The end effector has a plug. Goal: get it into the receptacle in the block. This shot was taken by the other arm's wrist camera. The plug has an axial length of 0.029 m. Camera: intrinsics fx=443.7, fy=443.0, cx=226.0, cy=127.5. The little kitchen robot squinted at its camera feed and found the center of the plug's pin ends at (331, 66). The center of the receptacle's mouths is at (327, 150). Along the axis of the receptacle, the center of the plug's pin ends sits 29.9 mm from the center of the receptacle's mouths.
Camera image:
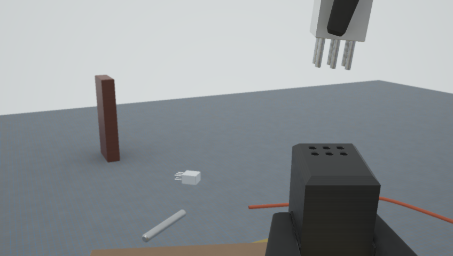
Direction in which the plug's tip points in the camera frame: [-0.08, 0.93, 0.37]
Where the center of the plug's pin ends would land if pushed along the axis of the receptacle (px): (323, 145)
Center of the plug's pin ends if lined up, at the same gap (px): (335, 69)
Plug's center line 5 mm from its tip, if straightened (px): (332, 51)

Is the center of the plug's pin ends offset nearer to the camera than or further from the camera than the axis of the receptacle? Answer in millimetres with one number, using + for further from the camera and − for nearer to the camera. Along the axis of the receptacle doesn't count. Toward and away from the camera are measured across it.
4

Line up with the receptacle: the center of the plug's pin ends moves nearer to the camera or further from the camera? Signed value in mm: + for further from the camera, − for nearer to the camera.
-4

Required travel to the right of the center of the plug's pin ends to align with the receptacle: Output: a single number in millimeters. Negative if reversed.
2

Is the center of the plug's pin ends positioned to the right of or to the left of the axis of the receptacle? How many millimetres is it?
2 mm left

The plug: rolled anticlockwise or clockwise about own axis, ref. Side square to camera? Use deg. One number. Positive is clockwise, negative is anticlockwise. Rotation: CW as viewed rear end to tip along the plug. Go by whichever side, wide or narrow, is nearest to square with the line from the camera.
-14

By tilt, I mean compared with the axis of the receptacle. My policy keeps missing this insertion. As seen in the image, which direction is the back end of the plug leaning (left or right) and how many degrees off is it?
Right, 5 degrees

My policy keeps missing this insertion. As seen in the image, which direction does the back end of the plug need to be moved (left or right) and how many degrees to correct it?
Left, 5 degrees

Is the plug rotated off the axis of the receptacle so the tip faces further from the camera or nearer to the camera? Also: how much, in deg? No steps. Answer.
2 degrees nearer

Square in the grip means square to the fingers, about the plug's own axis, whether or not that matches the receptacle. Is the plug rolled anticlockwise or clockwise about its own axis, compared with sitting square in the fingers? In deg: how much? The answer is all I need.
16 degrees anticlockwise

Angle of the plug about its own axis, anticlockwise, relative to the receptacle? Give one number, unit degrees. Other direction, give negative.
0

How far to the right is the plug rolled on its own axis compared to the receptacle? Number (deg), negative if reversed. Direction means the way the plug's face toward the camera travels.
0
